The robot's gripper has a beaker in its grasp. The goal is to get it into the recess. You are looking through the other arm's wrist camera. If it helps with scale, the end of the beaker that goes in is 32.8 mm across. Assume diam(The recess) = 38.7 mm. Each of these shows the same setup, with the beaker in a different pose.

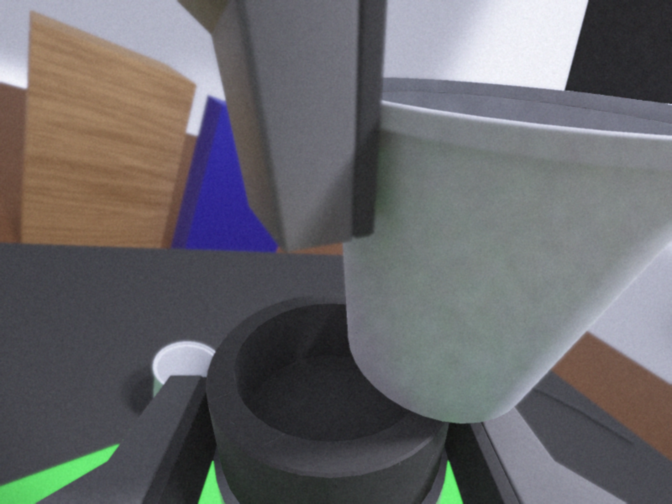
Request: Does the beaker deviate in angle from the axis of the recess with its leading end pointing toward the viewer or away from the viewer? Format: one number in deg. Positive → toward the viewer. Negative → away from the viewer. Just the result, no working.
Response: -7
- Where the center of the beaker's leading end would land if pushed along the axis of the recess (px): [429, 363]

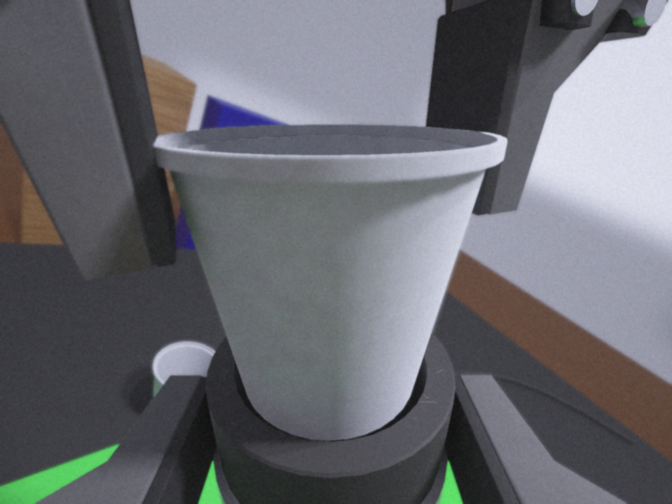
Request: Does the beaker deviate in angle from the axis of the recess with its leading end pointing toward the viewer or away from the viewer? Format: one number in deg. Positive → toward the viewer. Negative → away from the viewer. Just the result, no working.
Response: 0
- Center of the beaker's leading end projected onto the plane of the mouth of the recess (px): [329, 364]

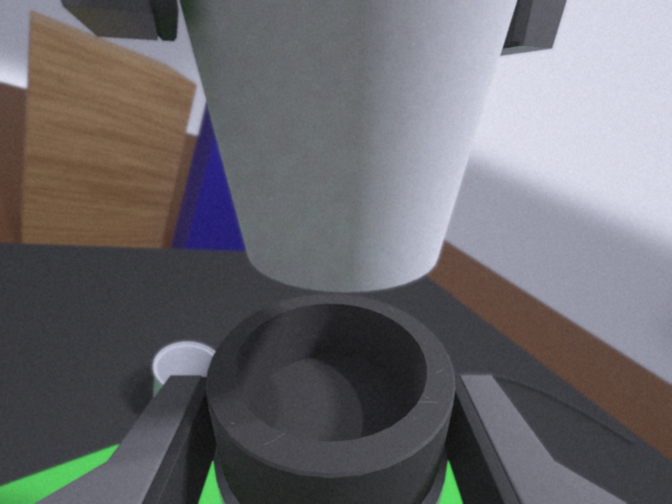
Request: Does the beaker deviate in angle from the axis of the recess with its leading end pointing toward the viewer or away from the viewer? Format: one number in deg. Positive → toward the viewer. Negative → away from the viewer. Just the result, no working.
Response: 0
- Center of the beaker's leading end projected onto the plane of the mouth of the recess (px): [340, 352]

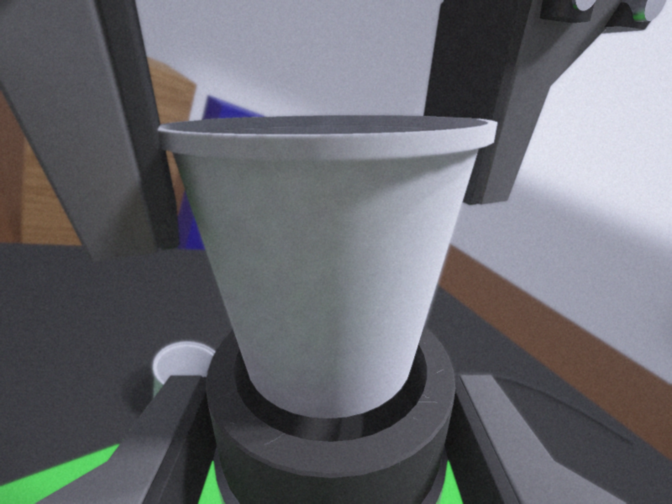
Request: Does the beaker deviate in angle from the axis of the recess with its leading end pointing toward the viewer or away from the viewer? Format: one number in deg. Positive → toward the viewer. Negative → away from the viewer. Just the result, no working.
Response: 0
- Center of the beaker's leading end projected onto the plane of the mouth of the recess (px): [329, 355]

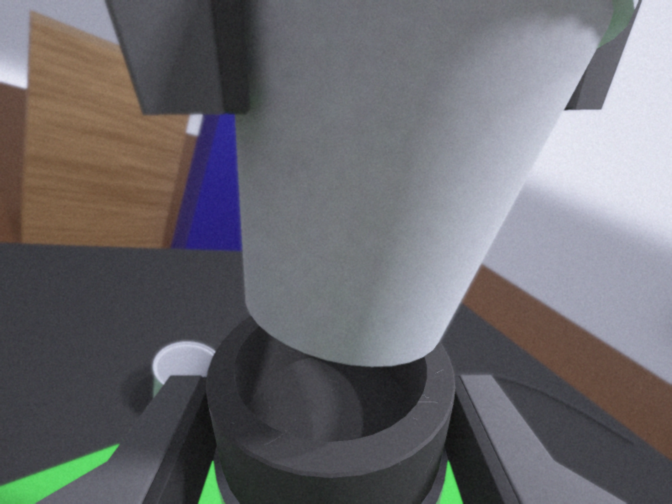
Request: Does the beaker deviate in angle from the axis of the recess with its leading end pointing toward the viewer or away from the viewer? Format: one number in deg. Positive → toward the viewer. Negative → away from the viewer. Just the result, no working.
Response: +4
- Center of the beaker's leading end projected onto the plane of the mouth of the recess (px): [342, 374]
